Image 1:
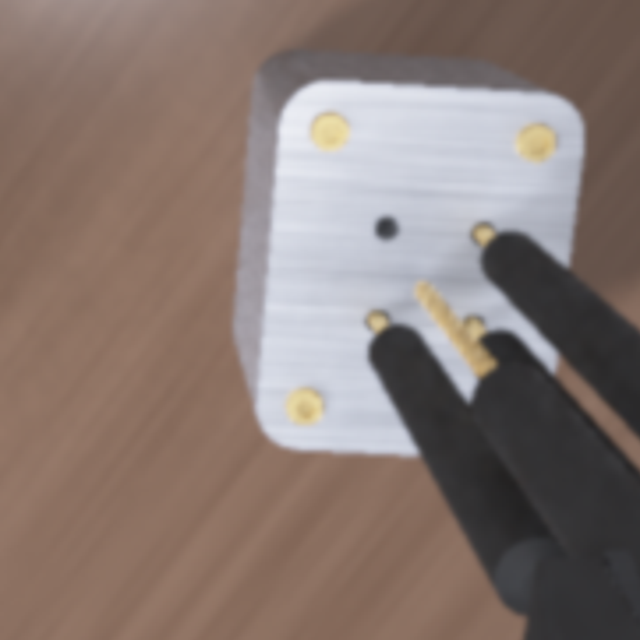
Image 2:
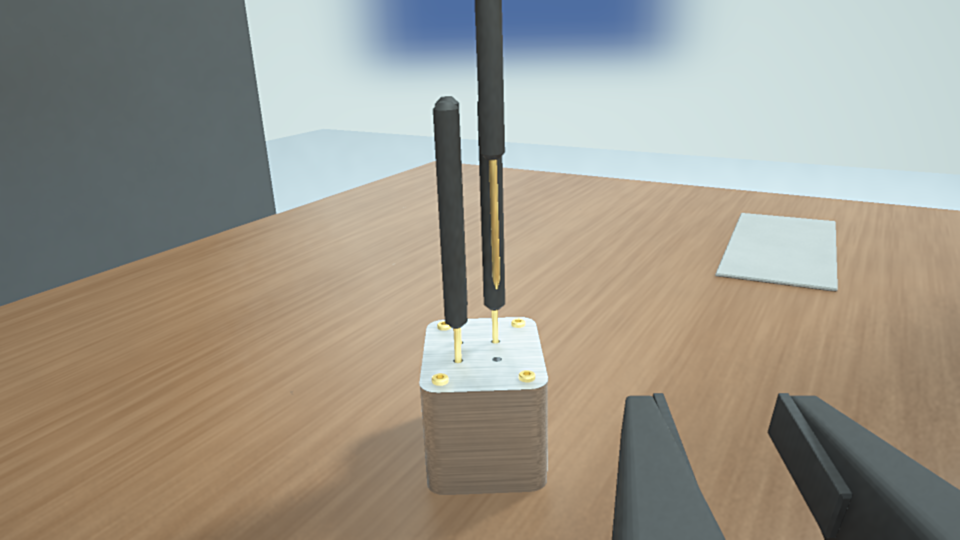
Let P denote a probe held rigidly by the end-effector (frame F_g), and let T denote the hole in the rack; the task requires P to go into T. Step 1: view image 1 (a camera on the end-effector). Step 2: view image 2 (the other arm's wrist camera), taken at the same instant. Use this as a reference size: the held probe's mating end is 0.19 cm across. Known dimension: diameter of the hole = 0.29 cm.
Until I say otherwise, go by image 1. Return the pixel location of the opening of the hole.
(386, 228)

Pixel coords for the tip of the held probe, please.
(418, 283)

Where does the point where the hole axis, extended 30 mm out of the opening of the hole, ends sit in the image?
(441, 296)

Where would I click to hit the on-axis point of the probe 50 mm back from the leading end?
(556, 458)

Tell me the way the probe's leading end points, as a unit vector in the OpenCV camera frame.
[0.00, -0.23, 0.97]

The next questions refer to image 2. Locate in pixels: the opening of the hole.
(497, 359)

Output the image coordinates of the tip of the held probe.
(496, 288)

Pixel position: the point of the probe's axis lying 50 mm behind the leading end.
(491, 100)

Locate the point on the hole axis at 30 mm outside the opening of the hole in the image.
(494, 259)

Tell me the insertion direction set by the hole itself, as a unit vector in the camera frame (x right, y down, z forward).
[0.03, 0.93, 0.36]

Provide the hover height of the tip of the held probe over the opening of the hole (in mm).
21.1 mm

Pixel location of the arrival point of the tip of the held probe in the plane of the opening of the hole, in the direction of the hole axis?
(498, 357)

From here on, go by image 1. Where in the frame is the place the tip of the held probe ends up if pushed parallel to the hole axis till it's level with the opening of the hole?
(382, 237)

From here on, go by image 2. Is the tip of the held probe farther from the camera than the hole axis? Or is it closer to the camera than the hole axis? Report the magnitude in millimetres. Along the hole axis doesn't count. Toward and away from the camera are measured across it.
Farther, 1.0 mm

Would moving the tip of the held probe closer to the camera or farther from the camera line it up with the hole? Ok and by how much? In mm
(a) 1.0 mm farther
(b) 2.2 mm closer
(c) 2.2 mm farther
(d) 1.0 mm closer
d
